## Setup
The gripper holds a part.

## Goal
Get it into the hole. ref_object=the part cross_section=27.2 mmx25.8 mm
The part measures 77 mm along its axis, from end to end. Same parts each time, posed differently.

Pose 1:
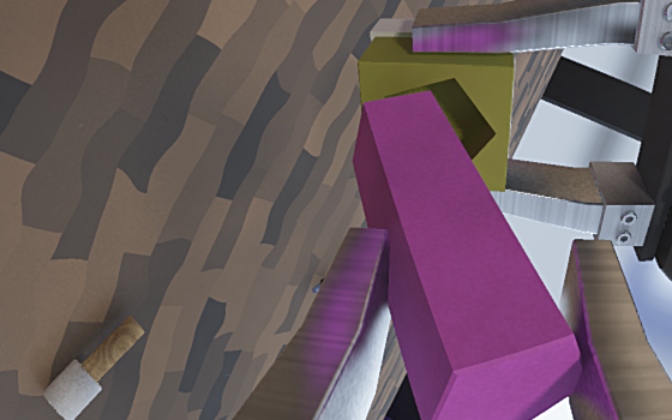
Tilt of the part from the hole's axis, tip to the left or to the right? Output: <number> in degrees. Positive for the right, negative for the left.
-21
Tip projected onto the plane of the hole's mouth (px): (405, 123)

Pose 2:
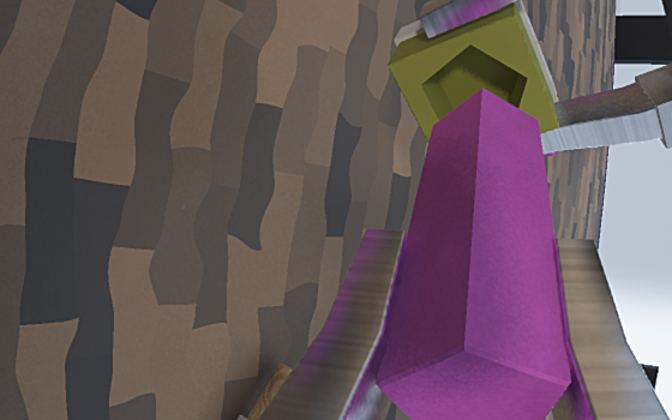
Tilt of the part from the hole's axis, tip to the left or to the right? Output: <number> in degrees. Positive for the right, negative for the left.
0
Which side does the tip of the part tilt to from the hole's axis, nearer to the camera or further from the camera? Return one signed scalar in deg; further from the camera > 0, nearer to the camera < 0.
0
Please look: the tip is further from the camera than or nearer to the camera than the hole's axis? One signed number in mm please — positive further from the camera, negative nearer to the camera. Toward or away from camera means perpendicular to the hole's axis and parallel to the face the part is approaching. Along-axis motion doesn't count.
+1
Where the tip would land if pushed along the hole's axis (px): (488, 101)

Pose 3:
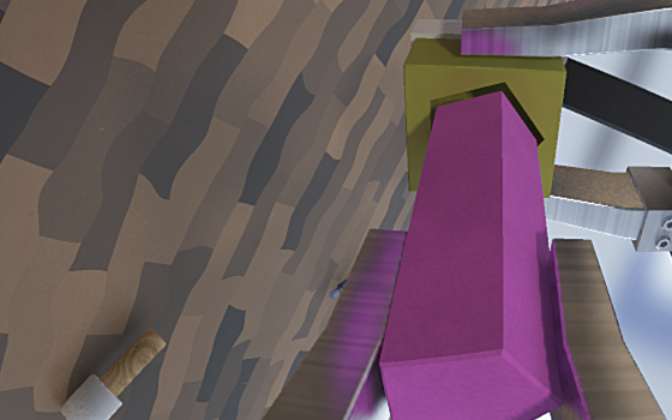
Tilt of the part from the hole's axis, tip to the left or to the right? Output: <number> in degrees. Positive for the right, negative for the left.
0
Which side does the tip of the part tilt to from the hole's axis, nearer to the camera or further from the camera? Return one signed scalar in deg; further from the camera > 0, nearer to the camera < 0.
0
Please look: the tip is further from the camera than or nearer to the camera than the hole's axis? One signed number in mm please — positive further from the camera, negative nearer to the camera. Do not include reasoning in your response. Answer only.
0
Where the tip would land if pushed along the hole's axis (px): (481, 136)

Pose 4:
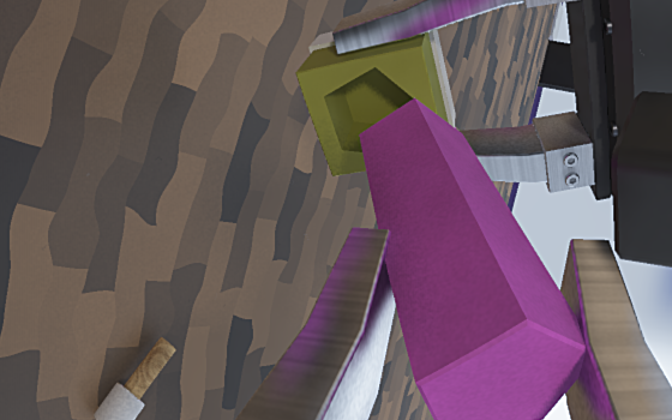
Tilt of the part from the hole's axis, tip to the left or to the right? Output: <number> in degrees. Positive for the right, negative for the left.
-14
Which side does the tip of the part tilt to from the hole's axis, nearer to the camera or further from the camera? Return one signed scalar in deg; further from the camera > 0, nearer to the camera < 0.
+7
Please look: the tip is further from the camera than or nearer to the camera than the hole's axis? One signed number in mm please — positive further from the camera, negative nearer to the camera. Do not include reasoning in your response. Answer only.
-7
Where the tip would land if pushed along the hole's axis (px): (418, 107)

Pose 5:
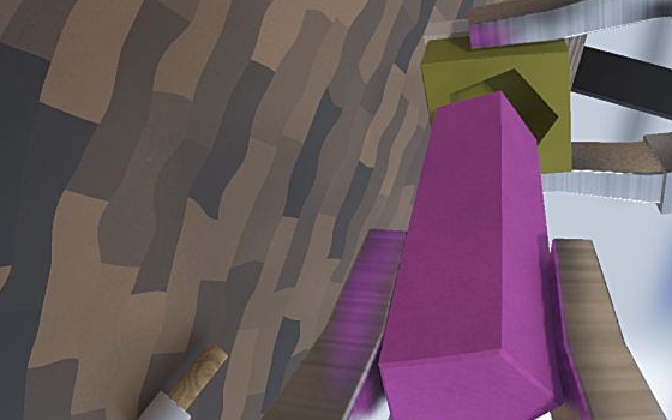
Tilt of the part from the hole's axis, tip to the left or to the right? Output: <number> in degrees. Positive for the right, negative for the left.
+1
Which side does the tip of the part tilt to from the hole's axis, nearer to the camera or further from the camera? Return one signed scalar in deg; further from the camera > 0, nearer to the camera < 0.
0
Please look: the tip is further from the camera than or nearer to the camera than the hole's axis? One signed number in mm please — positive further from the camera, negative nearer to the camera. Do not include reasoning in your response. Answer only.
-2
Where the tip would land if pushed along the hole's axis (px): (482, 116)

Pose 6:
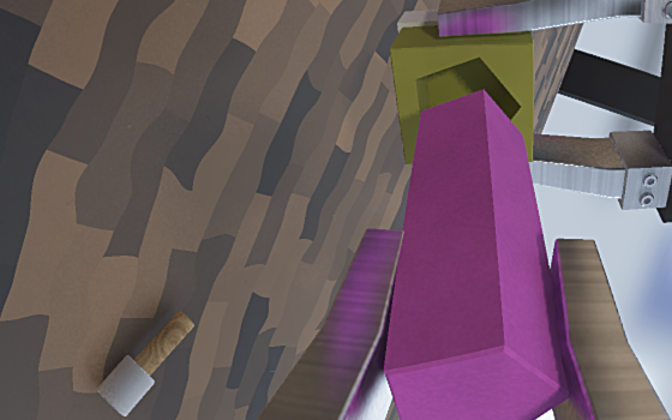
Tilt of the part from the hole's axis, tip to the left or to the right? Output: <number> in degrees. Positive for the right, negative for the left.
-3
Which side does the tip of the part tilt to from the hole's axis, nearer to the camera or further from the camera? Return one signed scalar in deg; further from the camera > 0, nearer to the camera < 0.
0
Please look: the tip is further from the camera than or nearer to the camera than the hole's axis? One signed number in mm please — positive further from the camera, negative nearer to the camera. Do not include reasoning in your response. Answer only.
-1
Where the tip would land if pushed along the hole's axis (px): (471, 107)

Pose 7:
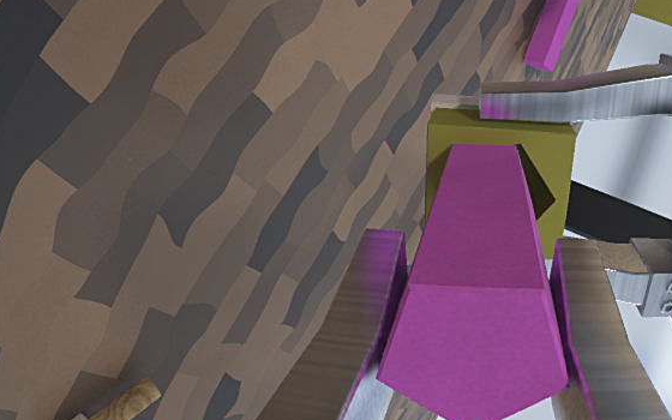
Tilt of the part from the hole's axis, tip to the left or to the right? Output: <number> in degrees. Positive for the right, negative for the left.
0
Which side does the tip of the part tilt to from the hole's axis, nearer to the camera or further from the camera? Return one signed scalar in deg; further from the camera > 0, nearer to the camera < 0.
+3
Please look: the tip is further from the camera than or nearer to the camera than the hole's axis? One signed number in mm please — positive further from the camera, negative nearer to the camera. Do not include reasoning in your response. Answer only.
-4
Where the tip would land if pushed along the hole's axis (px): (483, 184)

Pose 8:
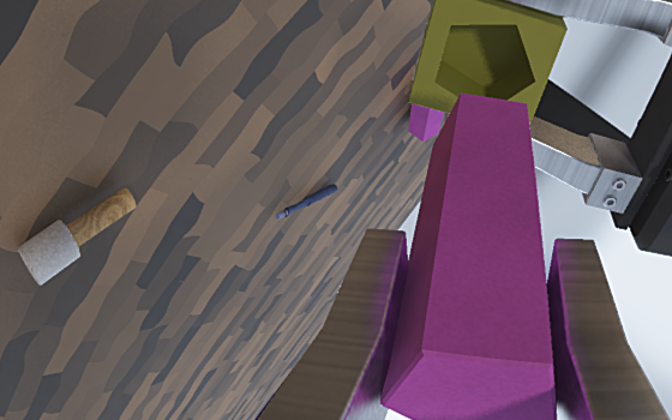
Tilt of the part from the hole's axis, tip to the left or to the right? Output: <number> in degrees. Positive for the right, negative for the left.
0
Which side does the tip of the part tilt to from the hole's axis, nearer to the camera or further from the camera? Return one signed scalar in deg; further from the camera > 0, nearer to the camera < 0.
0
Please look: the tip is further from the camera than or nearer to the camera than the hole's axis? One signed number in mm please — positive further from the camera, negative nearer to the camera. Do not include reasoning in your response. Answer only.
+8
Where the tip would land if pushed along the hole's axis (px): (488, 90)
